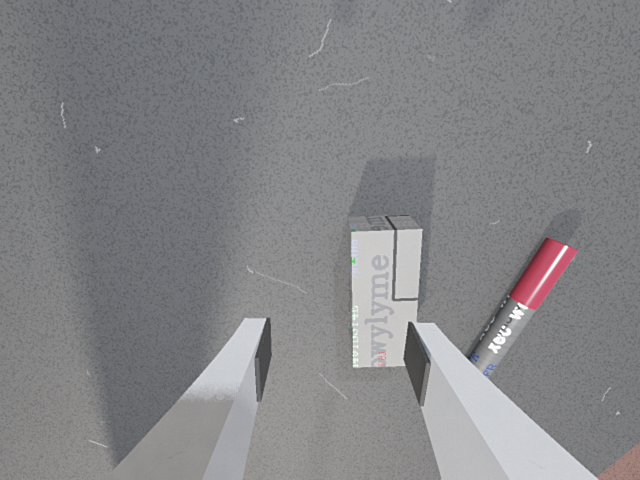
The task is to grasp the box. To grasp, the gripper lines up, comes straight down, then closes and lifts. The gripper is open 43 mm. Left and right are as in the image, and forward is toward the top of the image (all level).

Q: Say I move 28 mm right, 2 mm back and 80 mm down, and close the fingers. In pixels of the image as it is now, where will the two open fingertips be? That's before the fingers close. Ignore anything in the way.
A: (344, 252) and (421, 254)

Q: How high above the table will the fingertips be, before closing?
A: 11 mm

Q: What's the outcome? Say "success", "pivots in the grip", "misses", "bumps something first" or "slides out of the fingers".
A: success

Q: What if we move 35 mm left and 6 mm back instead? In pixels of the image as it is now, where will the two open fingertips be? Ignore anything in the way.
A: (165, 351) and (295, 354)

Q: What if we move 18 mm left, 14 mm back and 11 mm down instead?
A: (230, 349) and (346, 352)

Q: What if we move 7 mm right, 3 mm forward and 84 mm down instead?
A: (307, 240) and (382, 242)

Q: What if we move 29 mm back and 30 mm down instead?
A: (285, 349) and (382, 351)
